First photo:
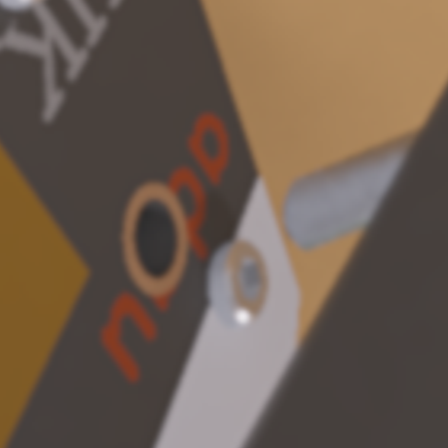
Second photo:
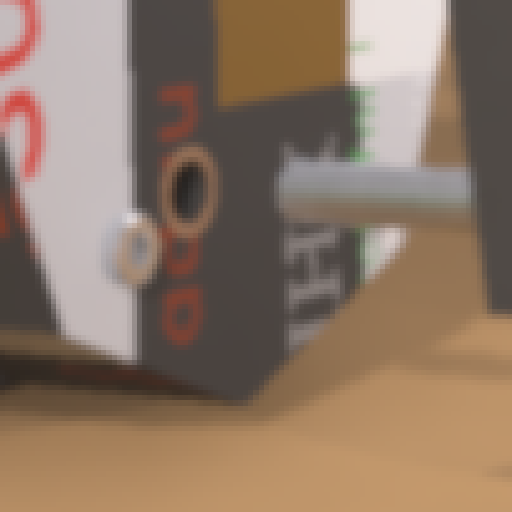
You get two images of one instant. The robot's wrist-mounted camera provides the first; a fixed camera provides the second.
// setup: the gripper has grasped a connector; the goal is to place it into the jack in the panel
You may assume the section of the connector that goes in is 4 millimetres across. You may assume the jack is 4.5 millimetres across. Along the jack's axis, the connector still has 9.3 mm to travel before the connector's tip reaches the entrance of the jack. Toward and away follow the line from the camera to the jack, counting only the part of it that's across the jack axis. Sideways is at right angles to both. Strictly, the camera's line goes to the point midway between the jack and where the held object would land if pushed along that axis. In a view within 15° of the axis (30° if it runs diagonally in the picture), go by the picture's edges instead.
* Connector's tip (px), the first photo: (295, 217)
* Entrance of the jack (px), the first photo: (155, 238)
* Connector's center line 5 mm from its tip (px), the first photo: (367, 187)
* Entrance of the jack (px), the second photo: (189, 191)
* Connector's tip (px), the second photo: (288, 190)
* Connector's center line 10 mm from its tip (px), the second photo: (416, 198)
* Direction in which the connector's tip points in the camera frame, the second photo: [-0.87, -0.02, 0.48]
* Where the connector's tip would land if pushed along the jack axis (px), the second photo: (173, 182)
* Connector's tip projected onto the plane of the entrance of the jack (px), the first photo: (164, 271)
